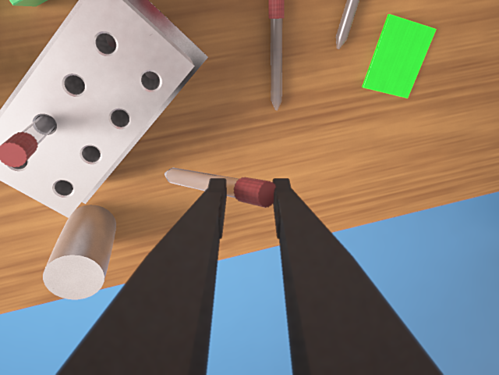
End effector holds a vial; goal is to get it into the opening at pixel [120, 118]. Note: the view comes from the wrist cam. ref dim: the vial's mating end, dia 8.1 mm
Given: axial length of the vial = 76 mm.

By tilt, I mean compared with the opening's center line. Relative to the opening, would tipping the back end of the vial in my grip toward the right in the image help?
No
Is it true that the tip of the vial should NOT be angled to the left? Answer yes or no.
yes
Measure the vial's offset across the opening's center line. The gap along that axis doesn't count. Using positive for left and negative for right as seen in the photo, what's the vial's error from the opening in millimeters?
-27.0 mm
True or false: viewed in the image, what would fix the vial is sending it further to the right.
False
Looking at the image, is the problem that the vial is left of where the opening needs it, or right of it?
It's right of it.
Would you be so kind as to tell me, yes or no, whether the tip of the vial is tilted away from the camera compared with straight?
Yes
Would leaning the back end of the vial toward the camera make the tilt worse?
Yes
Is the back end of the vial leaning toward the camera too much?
Yes
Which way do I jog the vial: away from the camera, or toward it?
toward
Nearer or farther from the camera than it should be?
farther
